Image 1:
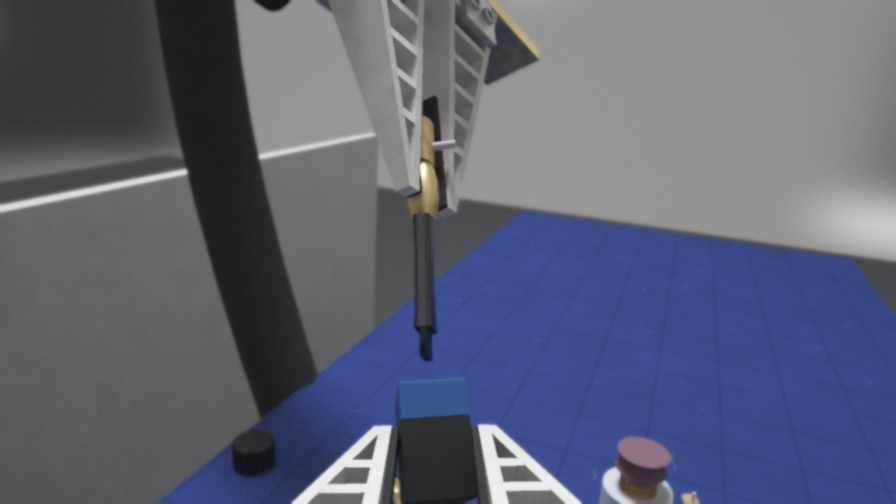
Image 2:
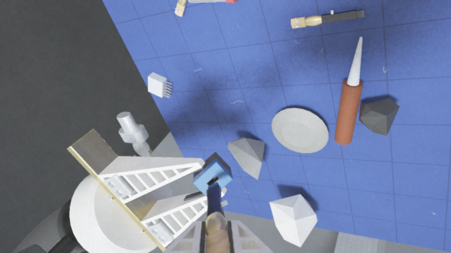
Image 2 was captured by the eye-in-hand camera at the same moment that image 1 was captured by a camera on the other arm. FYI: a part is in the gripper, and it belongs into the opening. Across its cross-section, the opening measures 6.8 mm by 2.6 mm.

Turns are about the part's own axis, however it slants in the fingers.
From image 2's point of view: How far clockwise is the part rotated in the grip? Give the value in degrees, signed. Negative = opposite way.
-25
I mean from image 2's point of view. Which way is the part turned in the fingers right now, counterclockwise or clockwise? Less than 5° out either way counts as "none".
Counterclockwise
